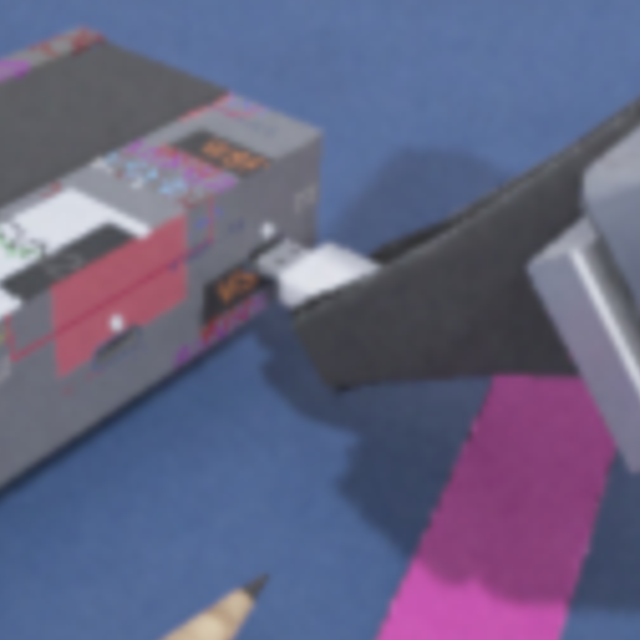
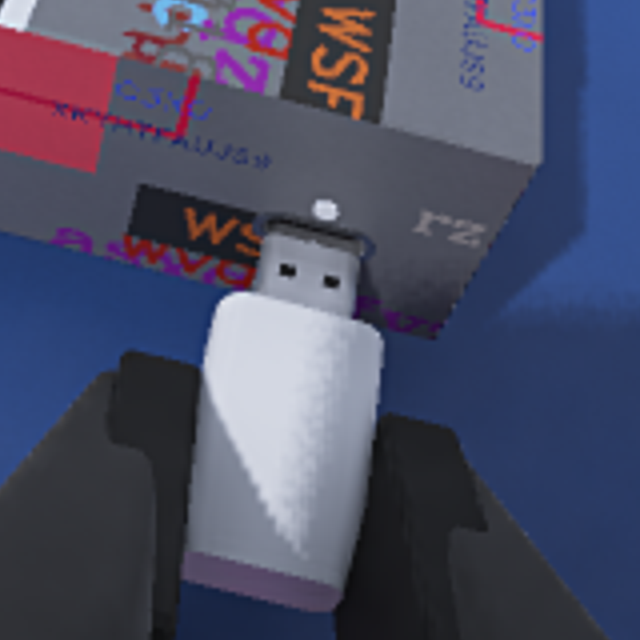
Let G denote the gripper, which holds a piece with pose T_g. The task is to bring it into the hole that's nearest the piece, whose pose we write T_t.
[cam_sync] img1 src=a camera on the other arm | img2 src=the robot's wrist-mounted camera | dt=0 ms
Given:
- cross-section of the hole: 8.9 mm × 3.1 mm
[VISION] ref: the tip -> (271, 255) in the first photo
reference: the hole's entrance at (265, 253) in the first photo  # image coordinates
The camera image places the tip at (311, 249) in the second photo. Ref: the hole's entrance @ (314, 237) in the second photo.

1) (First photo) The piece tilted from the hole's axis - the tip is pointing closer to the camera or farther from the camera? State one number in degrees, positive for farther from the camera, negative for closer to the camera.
0.1
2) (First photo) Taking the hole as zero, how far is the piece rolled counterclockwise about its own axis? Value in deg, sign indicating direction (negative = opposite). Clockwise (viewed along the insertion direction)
0.0
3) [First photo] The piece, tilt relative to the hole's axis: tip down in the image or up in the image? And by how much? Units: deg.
0.6° up
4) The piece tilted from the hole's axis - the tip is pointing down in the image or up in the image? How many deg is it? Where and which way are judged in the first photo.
0.6° up
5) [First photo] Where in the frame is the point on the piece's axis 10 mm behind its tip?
(320, 279)
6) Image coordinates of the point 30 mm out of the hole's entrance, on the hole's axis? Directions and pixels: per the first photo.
(420, 325)
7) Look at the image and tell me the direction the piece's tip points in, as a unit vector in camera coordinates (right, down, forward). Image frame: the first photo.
[-0.80, -0.35, 0.49]
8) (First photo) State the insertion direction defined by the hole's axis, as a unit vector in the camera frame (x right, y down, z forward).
[-0.80, -0.34, 0.49]
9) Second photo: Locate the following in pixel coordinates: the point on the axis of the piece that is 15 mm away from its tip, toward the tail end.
(282, 423)
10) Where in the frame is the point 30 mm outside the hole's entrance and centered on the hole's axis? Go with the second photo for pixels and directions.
(251, 627)
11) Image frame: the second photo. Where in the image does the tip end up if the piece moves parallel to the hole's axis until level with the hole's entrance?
(313, 236)
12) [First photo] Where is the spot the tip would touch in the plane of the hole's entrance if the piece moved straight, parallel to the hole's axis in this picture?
(265, 252)
